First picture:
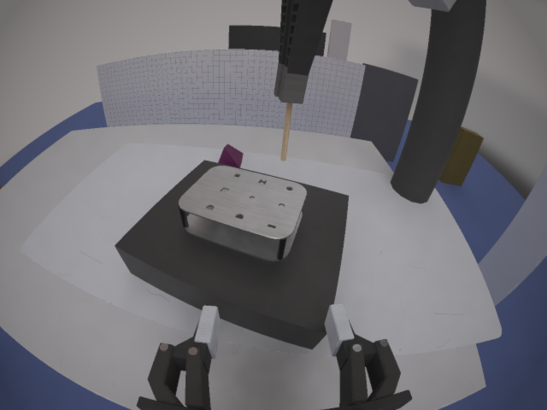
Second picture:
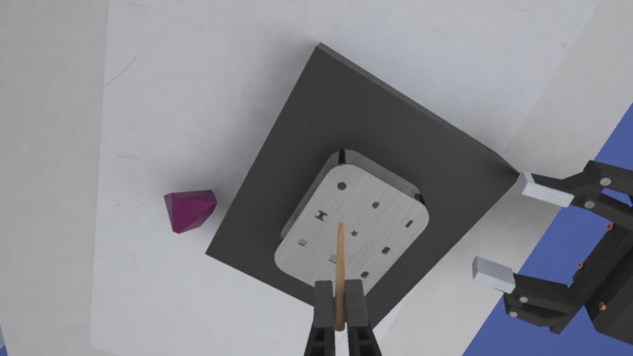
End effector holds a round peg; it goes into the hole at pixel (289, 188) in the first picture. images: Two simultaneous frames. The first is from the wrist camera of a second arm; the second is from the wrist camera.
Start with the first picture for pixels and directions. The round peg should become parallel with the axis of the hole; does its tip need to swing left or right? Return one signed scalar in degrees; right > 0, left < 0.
0
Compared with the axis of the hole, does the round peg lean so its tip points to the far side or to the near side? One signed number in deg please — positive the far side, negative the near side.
0
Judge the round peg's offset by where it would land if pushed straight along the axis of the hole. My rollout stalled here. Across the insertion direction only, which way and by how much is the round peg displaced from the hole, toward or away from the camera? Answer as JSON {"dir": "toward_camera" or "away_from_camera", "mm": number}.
{"dir": "toward_camera", "mm": 3.3}
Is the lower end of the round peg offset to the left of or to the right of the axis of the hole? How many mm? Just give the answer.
8.4 mm left
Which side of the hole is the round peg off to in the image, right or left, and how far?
Left, 8.4 mm
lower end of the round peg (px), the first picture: (283,159)
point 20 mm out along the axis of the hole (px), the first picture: (292,168)
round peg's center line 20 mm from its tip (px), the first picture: (285,136)
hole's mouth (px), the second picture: (341,186)
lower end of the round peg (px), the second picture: (341,225)
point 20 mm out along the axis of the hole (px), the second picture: (341,202)
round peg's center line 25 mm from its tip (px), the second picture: (340,254)
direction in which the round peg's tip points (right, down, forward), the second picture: [0.08, -0.43, 0.90]
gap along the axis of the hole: 28.8 mm
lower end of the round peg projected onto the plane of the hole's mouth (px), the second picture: (341,199)
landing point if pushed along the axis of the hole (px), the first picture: (279,189)
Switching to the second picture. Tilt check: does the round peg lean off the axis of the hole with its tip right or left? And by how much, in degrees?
0°
